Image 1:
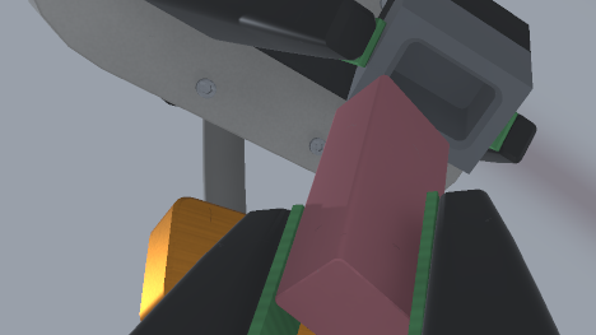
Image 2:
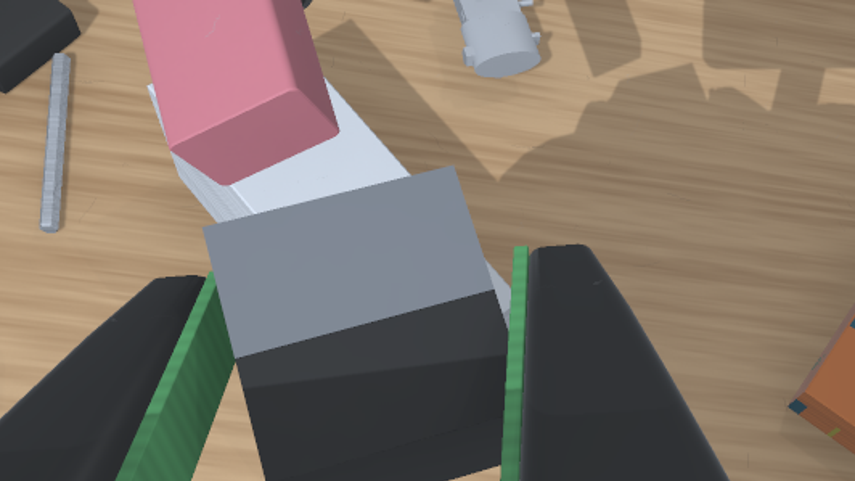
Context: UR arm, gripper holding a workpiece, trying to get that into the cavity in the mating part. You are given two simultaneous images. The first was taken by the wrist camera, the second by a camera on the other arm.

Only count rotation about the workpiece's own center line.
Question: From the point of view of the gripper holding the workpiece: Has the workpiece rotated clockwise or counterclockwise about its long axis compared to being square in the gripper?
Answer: counterclockwise
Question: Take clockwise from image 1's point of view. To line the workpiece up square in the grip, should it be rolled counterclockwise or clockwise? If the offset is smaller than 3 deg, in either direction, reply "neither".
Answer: clockwise
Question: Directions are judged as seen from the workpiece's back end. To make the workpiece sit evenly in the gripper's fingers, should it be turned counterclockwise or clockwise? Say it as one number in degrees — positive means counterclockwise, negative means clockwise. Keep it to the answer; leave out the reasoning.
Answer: -30
